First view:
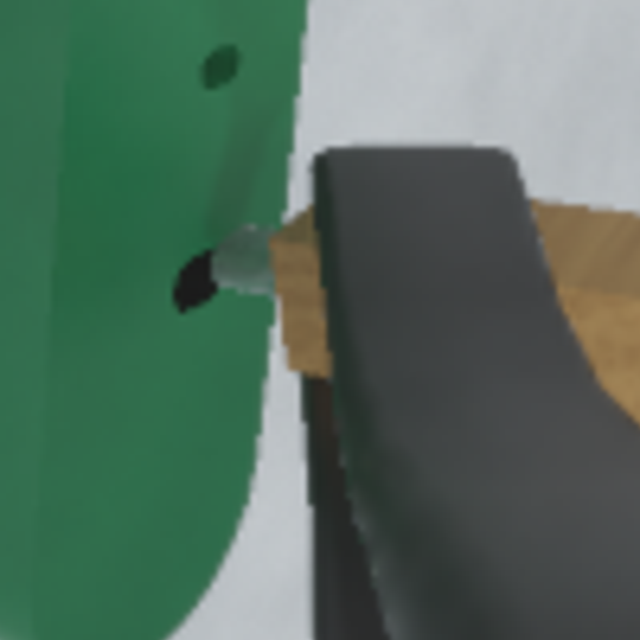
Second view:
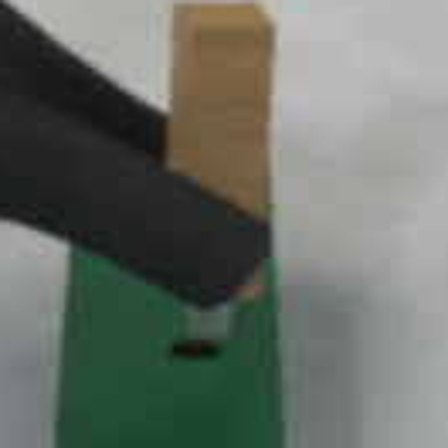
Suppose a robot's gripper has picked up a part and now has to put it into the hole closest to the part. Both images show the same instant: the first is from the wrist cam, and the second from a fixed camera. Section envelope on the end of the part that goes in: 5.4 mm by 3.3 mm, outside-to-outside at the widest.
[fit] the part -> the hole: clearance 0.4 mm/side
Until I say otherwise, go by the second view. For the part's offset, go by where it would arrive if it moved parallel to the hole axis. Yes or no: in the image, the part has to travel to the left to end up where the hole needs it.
Yes
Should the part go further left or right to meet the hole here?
left
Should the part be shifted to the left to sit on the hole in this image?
Yes
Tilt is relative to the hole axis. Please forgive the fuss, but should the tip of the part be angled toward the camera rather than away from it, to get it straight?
No
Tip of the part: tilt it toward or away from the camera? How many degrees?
Away, 7.7°
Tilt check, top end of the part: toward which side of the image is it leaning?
Right
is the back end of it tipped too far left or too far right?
right
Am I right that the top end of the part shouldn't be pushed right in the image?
Yes
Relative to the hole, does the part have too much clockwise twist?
No.
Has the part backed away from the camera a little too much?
Yes
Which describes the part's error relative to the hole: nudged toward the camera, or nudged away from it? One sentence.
It's nudged away from the camera.
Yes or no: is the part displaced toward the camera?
No
